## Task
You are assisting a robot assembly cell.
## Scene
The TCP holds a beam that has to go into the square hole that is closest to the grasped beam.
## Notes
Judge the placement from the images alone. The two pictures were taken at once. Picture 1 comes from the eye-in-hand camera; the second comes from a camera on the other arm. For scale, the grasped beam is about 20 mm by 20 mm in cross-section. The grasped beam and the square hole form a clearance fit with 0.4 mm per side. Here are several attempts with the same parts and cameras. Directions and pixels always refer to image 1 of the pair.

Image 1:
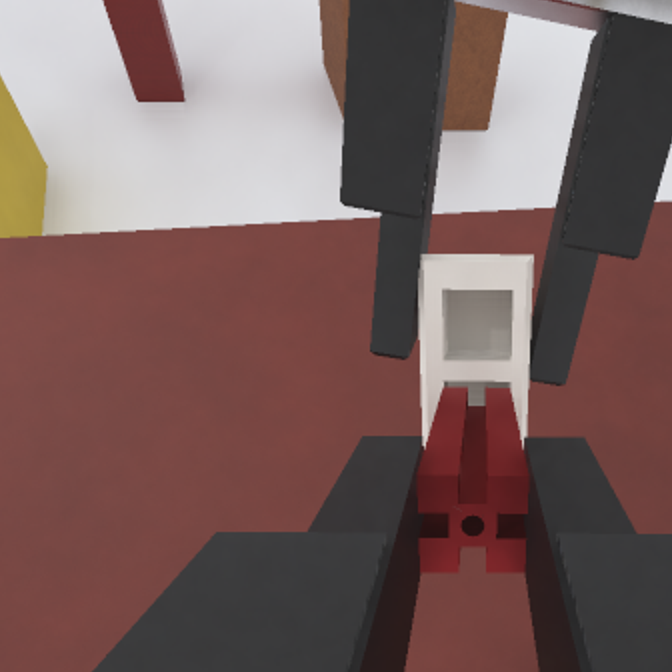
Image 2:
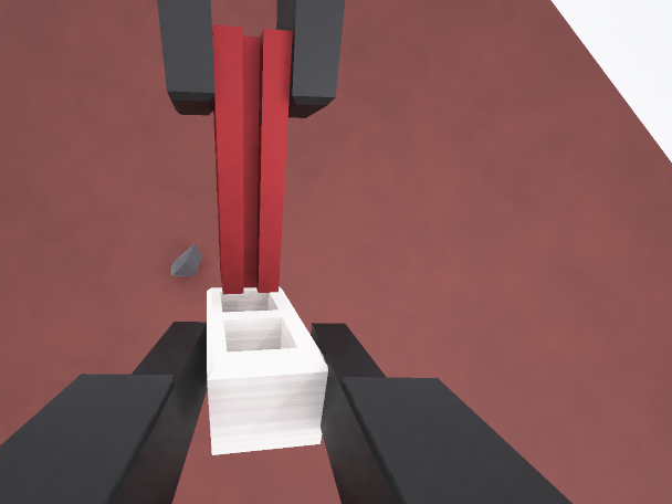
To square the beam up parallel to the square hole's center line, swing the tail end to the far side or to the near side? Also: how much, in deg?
0°
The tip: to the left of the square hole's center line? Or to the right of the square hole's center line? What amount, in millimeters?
0.0 mm
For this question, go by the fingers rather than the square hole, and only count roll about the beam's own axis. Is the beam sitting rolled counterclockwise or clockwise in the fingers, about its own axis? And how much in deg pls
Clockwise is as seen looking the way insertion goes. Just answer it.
0°
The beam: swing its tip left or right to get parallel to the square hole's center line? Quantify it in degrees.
0°
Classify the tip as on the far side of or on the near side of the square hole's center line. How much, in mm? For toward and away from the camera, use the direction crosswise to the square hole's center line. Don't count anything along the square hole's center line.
0.0 mm

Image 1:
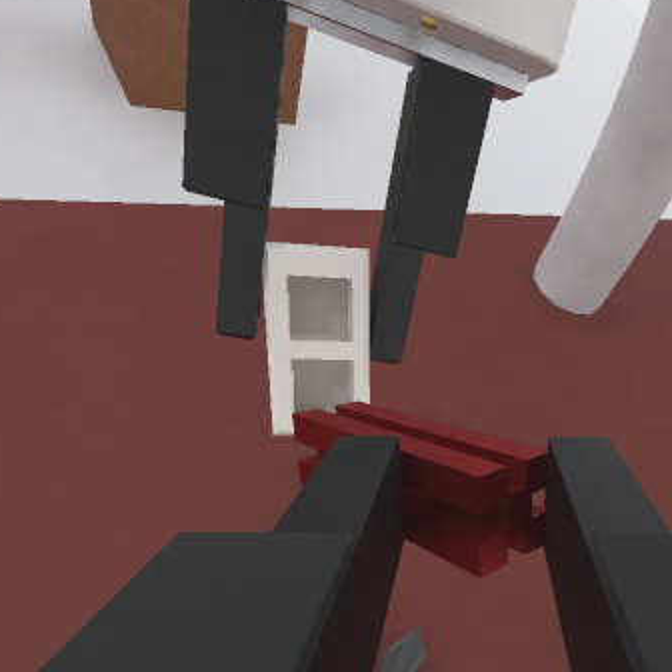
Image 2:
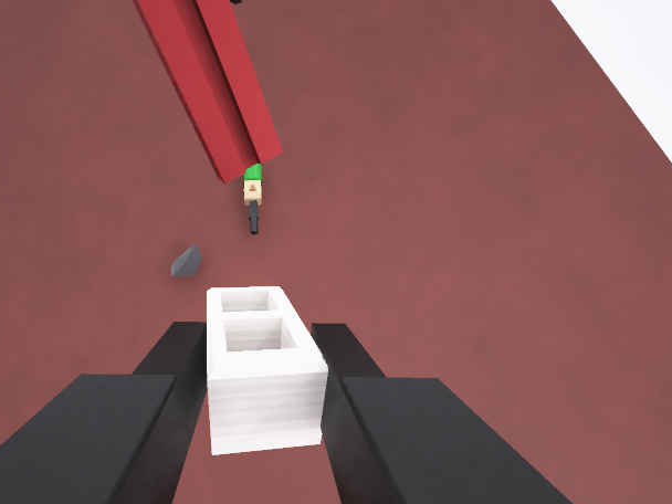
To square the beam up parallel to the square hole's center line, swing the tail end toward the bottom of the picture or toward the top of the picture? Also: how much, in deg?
2° down
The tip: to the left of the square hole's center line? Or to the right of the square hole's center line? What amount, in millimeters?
0.5 mm left
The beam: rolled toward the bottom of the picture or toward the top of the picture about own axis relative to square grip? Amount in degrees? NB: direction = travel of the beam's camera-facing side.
2° down
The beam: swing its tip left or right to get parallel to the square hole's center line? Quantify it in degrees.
27° right
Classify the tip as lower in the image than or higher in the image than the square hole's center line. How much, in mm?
4.6 mm lower

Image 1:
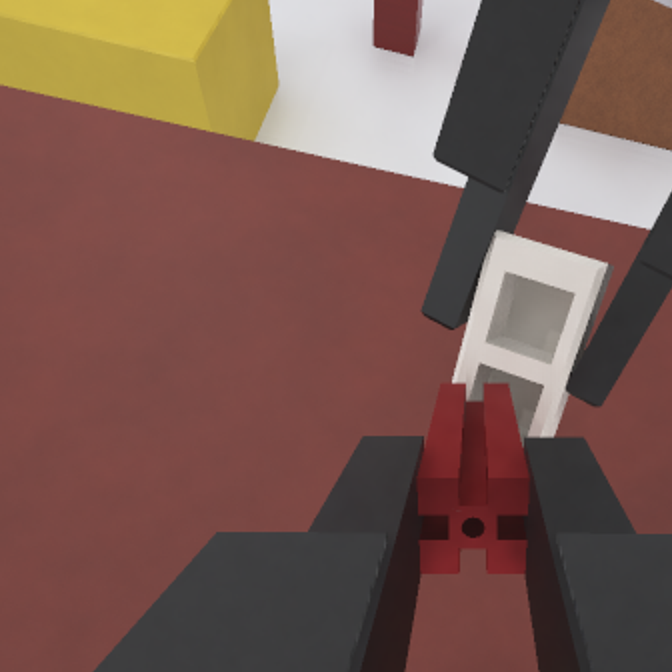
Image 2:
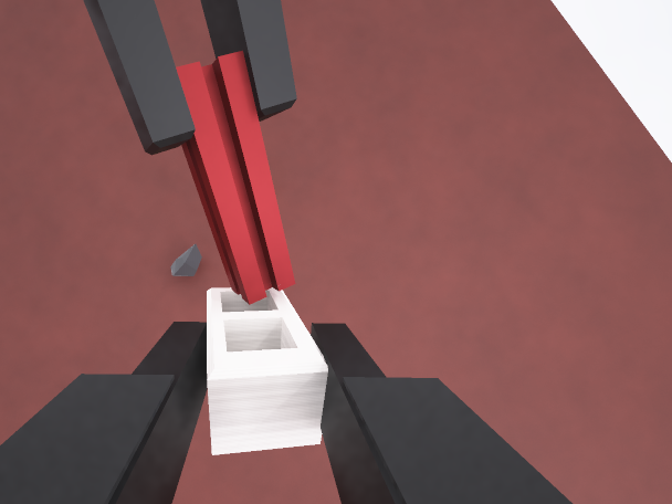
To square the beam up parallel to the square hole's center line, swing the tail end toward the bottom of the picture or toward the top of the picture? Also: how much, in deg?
4° up
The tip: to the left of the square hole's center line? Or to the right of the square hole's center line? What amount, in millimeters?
7.5 mm left
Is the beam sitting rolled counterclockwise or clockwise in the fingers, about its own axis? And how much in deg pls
0°
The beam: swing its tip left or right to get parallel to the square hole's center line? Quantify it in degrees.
17° right
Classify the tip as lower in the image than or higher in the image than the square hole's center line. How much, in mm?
2.5 mm lower

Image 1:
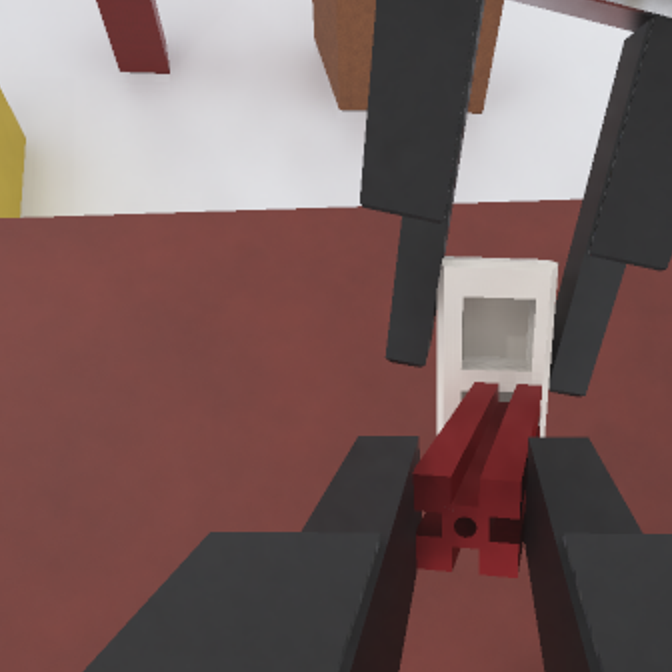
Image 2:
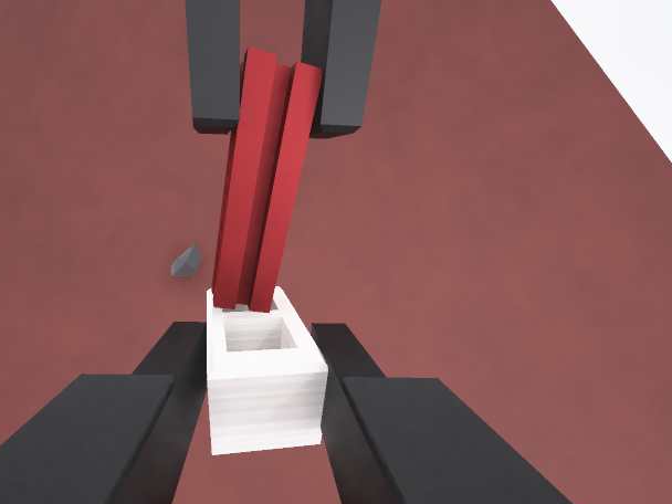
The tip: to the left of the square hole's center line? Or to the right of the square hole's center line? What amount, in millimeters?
4.3 mm right
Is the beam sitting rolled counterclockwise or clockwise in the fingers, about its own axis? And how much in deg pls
0°
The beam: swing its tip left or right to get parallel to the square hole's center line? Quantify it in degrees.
9° left
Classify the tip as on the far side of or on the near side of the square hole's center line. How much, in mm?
2.7 mm to the near side
